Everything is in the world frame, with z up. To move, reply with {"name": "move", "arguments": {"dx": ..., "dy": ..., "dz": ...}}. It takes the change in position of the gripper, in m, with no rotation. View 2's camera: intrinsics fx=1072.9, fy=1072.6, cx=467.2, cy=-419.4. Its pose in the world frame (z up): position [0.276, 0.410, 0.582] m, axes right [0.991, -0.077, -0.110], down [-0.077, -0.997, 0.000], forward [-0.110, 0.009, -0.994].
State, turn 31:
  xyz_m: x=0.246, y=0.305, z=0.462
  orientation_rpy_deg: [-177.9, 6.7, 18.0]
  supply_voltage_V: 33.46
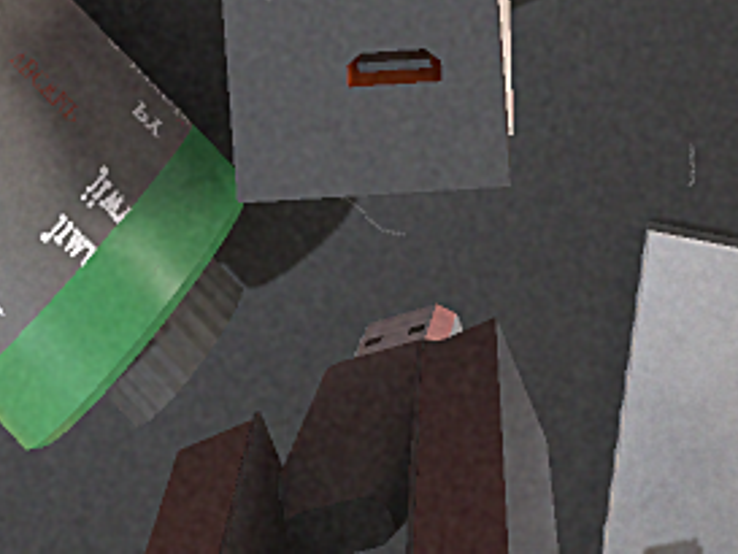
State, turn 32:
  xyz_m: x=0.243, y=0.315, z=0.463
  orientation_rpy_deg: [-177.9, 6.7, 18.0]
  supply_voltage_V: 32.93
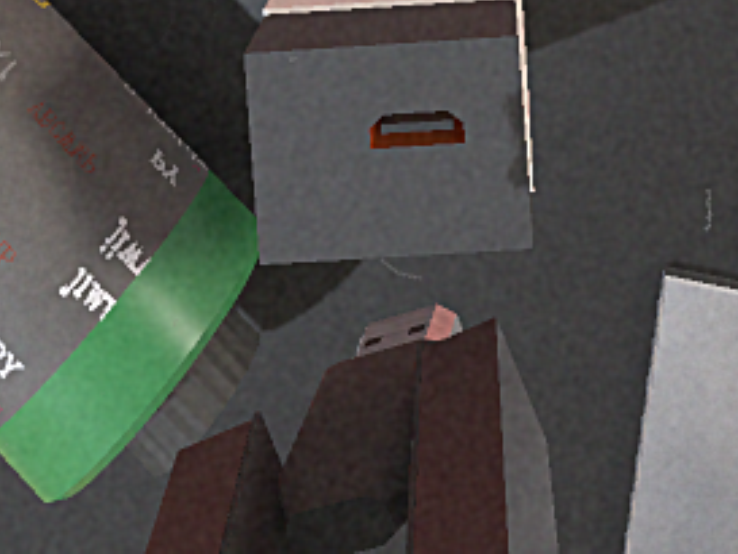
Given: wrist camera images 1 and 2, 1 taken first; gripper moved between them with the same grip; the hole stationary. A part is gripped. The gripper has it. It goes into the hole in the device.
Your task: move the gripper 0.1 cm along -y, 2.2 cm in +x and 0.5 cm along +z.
{"name": "move", "arguments": {"dx": 0.022, "dy": -0.001, "dz": 0.005}}
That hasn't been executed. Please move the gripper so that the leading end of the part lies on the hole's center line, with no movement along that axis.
{"name": "move", "arguments": {"dx": 0.000, "dy": 0.013, "dz": 0.000}}
